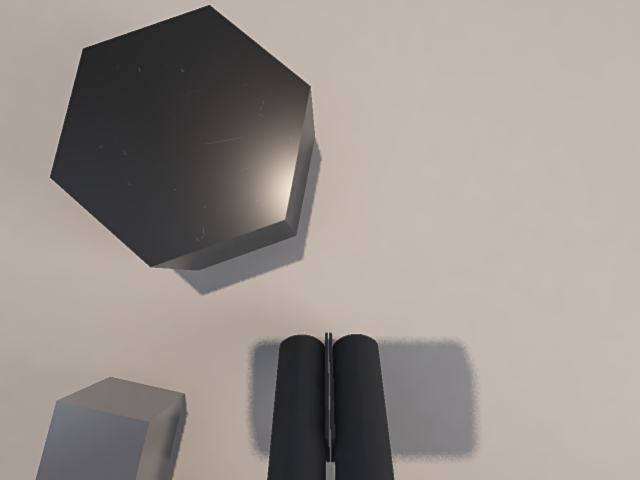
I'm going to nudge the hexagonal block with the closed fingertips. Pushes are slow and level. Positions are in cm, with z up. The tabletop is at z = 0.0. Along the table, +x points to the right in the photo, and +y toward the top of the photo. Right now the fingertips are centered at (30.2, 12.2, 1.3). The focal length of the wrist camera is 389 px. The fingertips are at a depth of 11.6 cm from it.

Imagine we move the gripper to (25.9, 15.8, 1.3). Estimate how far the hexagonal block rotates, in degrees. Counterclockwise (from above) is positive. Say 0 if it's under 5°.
-23
